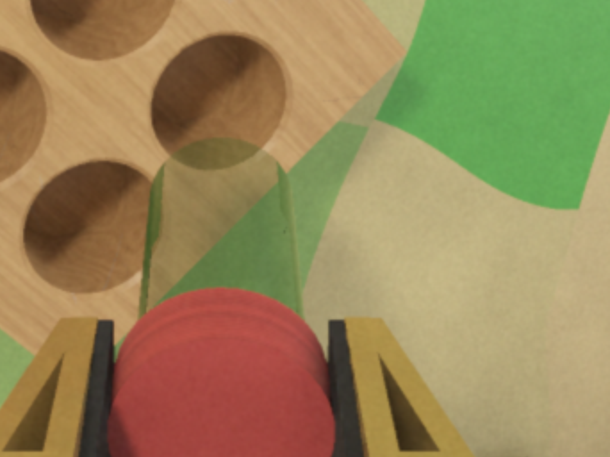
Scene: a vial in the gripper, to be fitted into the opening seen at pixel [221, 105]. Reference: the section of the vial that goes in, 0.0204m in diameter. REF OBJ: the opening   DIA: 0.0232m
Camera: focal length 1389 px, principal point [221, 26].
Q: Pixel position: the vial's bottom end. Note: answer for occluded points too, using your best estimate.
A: [221, 198]

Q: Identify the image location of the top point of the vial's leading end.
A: [221, 140]

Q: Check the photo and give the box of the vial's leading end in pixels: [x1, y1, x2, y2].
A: [156, 140, 285, 254]

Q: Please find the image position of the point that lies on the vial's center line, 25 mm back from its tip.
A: [221, 295]

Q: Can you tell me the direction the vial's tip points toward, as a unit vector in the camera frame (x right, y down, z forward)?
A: [0.00, -0.37, 0.93]

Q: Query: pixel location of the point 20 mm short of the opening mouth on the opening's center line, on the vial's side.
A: [267, 152]

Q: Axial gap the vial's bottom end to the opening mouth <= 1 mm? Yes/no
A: No

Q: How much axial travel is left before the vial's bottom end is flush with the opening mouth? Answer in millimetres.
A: 25.7 mm

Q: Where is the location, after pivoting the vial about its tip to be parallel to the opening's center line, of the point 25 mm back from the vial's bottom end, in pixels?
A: [288, 278]

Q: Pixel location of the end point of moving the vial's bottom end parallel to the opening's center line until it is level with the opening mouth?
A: [165, 133]

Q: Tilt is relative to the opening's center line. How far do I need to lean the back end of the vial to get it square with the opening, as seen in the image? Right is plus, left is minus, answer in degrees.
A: 20°

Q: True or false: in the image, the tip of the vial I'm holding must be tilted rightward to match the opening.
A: False

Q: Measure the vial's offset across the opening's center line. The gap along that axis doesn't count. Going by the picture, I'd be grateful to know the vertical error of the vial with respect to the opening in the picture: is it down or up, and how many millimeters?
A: Down, 3.5 mm

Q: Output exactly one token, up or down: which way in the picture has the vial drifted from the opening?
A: down

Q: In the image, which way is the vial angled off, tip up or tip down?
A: Tip up

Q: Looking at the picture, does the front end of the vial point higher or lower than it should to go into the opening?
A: higher

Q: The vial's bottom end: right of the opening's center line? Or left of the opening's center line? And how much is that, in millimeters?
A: Left, 9.4 mm

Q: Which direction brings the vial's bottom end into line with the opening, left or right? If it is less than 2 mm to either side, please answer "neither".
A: Right

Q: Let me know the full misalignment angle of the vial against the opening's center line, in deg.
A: 20 degrees
